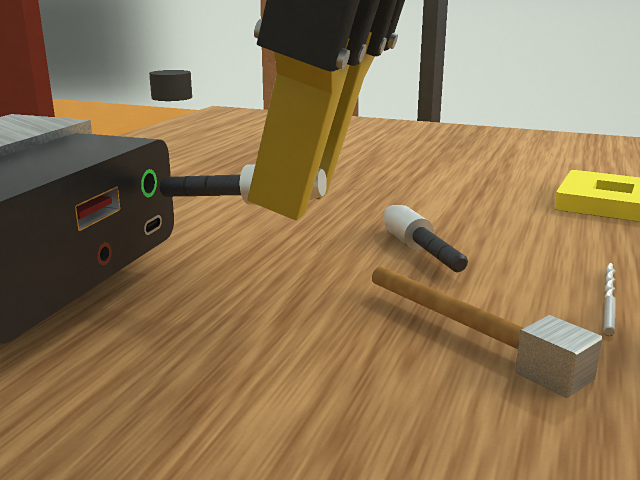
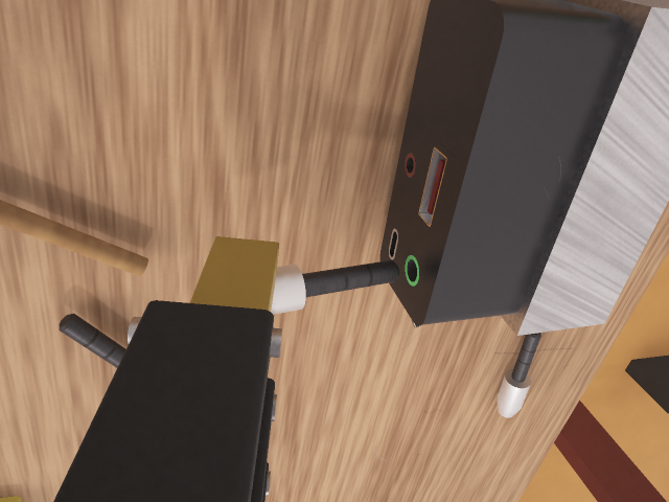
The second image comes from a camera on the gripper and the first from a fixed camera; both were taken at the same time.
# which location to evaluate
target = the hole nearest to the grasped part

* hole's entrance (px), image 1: [149, 183]
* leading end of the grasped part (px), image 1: [163, 186]
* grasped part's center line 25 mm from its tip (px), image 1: [233, 185]
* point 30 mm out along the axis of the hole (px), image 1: [234, 192]
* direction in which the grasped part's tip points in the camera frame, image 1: [-0.94, -0.01, 0.34]
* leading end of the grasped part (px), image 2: [395, 270]
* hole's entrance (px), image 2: [412, 270]
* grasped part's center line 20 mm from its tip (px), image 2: [331, 281]
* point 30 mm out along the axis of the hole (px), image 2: [312, 279]
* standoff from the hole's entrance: 0.0050 m
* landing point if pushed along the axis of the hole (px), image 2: [411, 269]
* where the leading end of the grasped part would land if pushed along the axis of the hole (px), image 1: [149, 185]
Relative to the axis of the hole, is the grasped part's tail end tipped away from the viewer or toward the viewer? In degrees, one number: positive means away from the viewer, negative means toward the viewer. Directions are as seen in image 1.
-2
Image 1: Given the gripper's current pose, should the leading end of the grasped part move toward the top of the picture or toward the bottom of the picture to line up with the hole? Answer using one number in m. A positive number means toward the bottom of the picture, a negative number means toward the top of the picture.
-0.0007
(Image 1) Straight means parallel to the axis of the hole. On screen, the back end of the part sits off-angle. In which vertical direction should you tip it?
Down
